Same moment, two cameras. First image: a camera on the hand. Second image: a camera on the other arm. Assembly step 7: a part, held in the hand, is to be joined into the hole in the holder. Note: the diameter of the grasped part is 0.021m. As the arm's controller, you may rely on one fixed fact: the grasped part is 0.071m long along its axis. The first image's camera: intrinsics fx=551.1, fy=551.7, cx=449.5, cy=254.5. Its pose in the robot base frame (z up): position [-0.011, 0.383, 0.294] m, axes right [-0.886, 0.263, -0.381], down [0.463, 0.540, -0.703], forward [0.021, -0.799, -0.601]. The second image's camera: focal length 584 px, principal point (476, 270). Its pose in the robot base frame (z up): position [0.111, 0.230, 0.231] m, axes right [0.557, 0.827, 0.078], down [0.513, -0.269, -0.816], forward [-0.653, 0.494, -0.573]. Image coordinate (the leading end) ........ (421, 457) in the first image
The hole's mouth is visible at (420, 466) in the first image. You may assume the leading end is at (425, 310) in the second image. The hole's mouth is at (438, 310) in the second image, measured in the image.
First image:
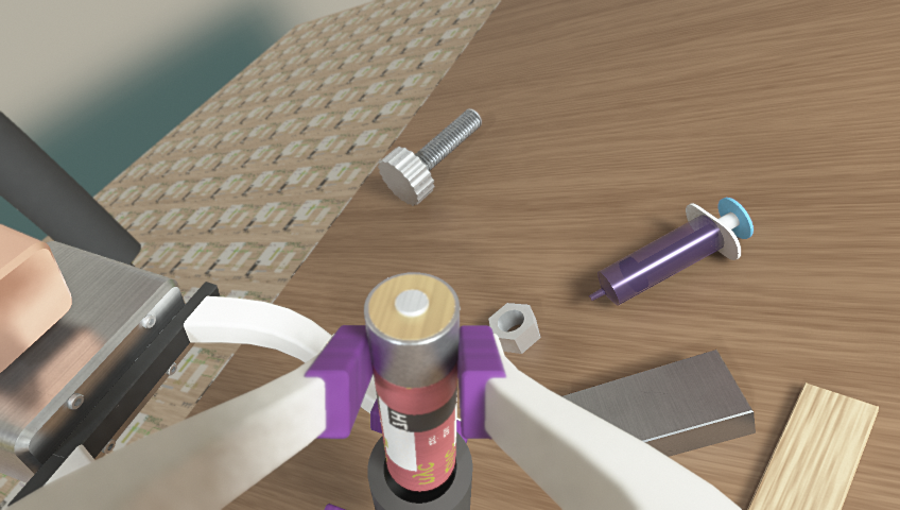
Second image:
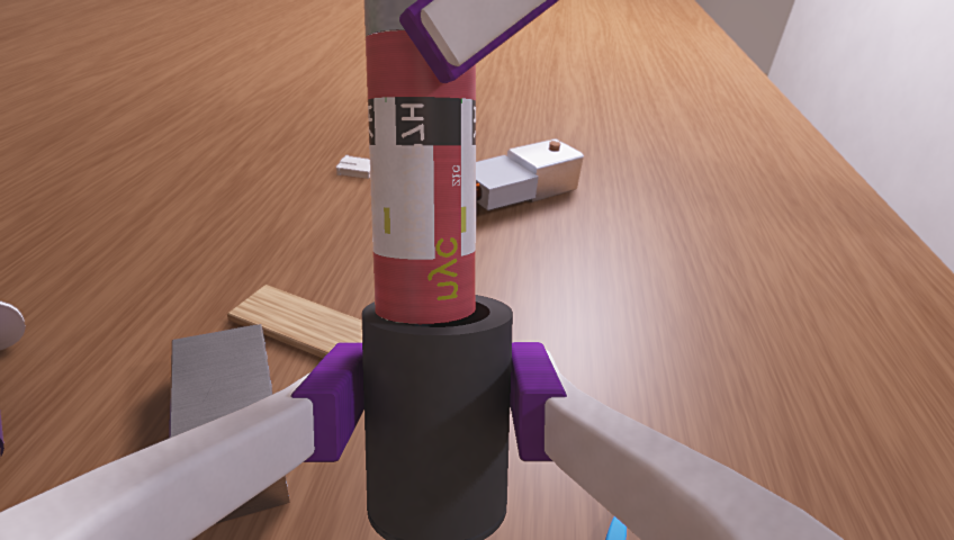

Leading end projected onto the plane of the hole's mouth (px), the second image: (425, 311)
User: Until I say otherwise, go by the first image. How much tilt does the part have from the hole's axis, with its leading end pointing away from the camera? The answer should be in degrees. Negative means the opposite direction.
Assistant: -1
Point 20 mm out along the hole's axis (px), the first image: (417, 433)
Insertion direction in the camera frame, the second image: [-0.02, 0.98, 0.22]
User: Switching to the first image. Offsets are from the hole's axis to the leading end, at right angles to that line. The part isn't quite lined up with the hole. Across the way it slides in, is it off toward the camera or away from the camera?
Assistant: away
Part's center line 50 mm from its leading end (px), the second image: (421, 60)
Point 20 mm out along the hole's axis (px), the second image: (438, 216)
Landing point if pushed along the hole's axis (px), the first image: (421, 457)
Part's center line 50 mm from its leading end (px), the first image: (415, 359)
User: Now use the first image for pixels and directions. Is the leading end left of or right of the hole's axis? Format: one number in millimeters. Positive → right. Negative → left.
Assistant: 0.5
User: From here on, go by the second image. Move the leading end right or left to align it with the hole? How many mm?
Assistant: Right, 2.6 mm
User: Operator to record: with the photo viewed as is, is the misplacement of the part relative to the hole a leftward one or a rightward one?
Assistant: Leftward
